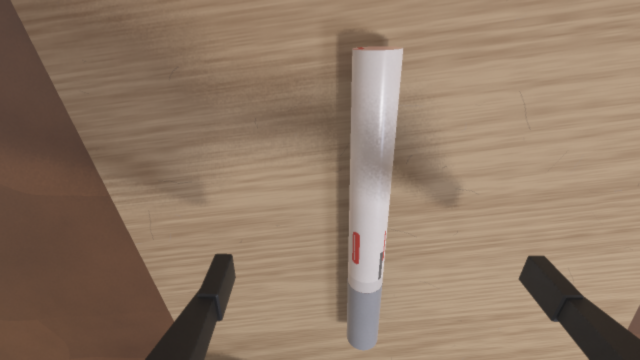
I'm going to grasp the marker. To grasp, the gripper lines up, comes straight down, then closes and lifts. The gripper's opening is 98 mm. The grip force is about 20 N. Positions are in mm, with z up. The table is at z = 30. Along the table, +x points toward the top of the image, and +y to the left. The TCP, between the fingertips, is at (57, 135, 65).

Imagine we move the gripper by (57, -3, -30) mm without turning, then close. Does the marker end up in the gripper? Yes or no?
Yes

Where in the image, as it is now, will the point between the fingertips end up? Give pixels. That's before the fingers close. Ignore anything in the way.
(386, 76)

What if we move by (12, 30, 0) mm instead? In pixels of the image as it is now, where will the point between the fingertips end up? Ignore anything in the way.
(290, 238)

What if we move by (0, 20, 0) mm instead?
(322, 266)
